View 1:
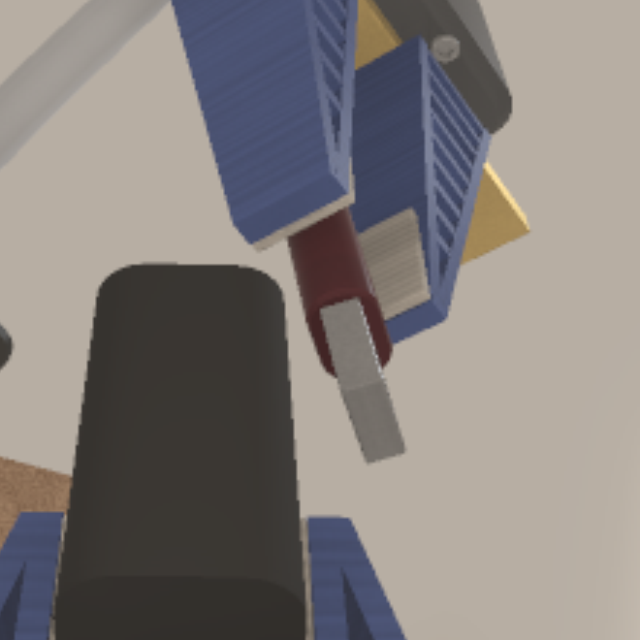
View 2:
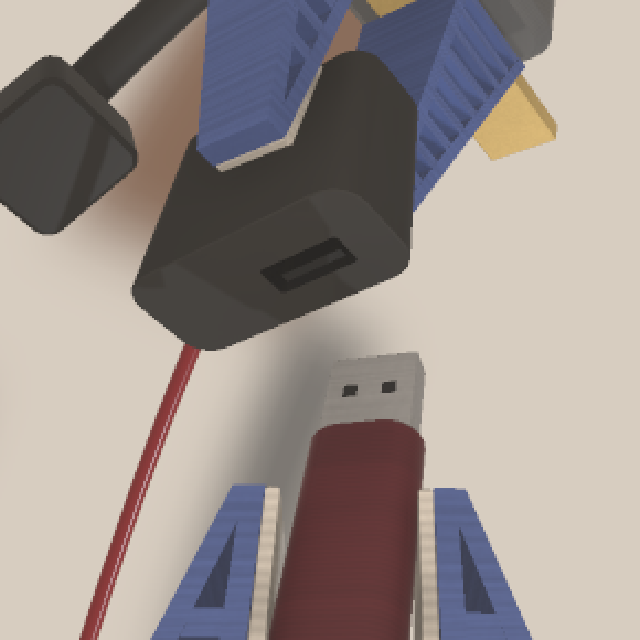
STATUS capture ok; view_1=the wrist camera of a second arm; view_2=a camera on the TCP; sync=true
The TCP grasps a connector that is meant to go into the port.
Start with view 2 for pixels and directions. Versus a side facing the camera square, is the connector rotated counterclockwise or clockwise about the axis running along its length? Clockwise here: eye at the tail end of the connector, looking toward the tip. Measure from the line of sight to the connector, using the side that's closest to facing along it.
Counterclockwise

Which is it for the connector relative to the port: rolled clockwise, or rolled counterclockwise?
Clockwise

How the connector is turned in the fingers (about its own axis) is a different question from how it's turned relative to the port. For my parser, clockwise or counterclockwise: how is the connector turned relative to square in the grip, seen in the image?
counterclockwise

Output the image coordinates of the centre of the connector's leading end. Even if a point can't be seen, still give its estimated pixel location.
(379, 366)

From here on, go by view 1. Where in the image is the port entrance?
(198, 455)

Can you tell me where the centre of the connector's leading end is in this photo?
(374, 423)

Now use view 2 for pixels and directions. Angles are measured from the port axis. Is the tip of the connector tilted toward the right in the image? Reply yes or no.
yes

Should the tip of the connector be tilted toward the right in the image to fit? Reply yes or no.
no

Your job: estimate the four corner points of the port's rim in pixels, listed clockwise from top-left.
(258, 271), (335, 236), (359, 260), (282, 293)

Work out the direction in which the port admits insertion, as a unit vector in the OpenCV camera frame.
[0.06, -0.60, 0.80]

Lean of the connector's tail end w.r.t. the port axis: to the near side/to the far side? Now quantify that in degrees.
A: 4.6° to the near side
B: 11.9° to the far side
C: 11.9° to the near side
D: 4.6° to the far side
A

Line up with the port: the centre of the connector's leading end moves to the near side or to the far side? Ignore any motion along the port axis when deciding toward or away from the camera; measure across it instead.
Near side

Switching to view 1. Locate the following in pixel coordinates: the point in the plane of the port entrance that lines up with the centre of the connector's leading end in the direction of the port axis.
(378, 450)

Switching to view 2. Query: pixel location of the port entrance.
(308, 265)

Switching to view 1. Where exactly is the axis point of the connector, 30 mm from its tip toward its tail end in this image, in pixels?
(322, 235)

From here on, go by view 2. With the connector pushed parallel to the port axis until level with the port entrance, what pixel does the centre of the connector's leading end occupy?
(381, 346)

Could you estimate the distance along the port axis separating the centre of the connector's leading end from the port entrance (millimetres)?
3 mm

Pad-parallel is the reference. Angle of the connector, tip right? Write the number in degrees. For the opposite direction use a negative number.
6.5

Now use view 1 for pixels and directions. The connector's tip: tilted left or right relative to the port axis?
Right

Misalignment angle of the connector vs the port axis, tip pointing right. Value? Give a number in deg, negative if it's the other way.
5.7
